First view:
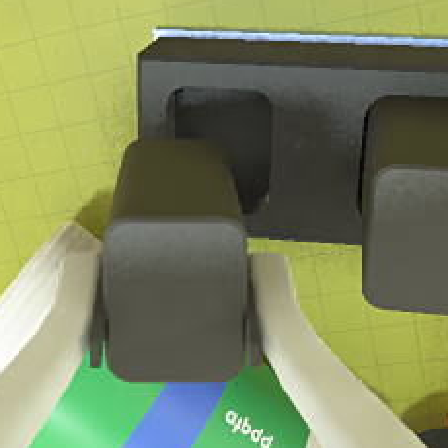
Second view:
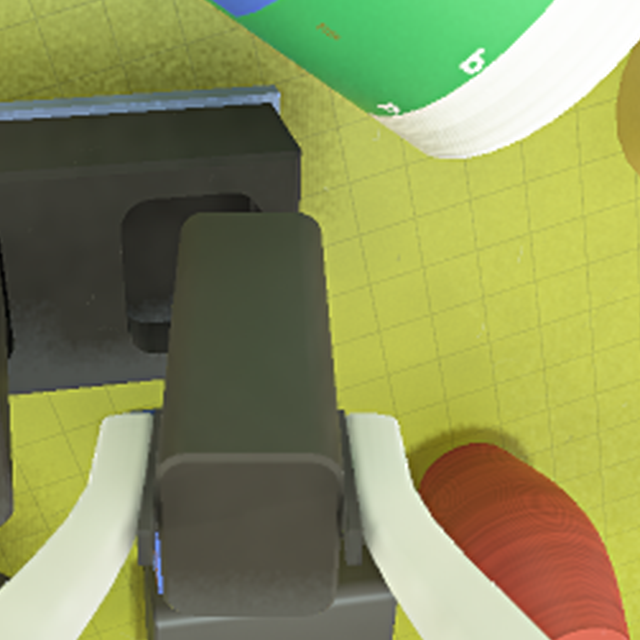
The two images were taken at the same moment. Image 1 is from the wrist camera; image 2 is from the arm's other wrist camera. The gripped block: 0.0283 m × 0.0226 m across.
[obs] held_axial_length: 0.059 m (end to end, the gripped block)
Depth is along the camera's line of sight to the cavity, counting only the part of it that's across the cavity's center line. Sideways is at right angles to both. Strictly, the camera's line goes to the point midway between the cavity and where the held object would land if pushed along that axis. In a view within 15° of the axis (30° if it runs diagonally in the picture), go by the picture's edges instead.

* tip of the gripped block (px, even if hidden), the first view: (174, 201)
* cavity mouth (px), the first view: (217, 152)
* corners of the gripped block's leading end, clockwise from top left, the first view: (125, 141), (223, 141), (221, 258), (127, 258)
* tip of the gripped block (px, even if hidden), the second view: (250, 286)
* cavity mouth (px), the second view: (194, 276)
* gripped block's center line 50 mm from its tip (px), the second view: (249, 494)
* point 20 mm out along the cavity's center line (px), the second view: (213, 331)
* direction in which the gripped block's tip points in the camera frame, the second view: [0.00, -0.63, 0.78]
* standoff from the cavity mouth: 17.8 mm
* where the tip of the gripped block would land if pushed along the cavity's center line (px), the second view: (231, 240)
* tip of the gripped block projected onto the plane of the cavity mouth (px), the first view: (189, 176)
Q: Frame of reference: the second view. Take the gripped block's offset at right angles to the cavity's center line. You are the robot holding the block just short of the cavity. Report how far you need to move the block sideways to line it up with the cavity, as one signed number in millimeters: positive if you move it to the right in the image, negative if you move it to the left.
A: -8.5 mm
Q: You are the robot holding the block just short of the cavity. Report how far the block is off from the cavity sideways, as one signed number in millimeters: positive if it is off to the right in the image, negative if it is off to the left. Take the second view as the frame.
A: +8.5 mm
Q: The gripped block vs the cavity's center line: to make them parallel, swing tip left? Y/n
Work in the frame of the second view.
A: yes
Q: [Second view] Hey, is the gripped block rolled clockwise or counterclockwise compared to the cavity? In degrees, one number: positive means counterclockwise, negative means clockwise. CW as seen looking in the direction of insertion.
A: 0.5
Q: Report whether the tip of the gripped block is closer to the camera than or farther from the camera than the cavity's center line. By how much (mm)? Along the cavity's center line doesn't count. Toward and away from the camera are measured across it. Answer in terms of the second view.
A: closer, 4.1 mm
